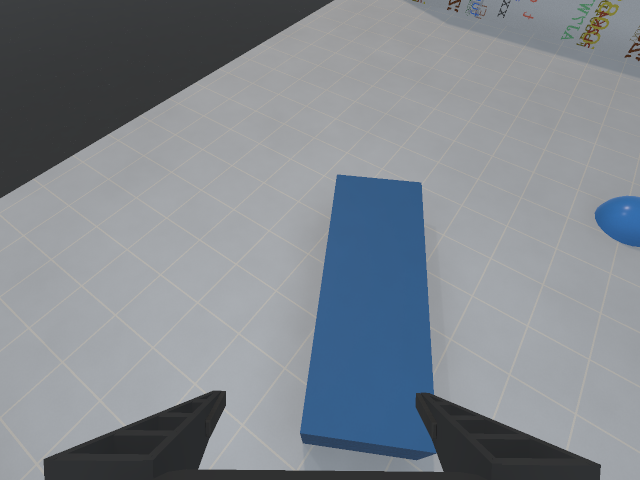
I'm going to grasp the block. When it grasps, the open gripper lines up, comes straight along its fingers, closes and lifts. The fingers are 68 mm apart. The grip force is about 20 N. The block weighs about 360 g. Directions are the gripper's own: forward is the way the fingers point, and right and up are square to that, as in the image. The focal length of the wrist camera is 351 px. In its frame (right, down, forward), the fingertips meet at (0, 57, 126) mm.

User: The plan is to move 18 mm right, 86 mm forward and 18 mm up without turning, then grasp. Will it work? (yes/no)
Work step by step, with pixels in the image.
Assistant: Open fingertips: (293, 294) and (406, 295)
Their height above the table: 27 mm
Way in: a finger hits the block at (416, 306).
Answer: no
